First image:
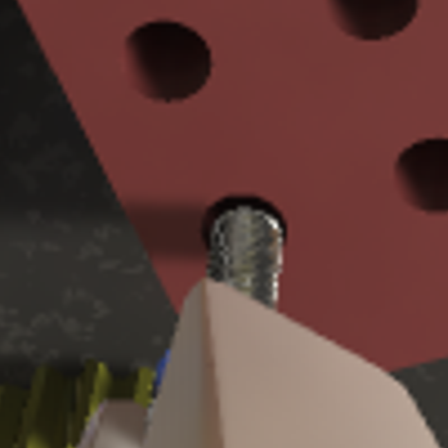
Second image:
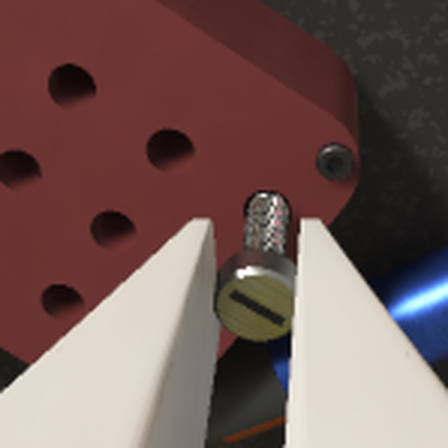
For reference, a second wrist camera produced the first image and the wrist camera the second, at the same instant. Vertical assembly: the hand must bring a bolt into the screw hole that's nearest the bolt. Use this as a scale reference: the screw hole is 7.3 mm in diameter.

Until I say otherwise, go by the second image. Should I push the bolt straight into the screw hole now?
Yes. It's lined up and straight, so push it straight in.
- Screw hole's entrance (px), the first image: [243, 230]
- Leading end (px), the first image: [246, 235]
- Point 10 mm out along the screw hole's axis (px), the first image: [235, 302]
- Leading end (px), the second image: [268, 209]
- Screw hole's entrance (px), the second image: [267, 211]
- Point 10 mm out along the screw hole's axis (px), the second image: [263, 247]
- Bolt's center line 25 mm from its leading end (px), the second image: [257, 306]
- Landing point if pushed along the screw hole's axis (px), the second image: [268, 208]
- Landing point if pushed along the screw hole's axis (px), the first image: [247, 234]
